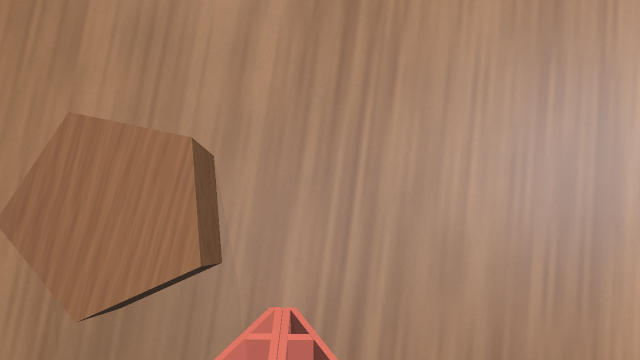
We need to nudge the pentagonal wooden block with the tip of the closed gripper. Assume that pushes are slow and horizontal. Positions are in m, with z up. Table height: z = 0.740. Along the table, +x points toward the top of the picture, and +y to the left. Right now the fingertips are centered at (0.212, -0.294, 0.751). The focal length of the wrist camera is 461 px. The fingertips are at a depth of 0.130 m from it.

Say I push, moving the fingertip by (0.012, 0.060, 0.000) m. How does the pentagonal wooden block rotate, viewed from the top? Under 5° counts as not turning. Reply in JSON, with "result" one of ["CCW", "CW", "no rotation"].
{"result": "CW"}
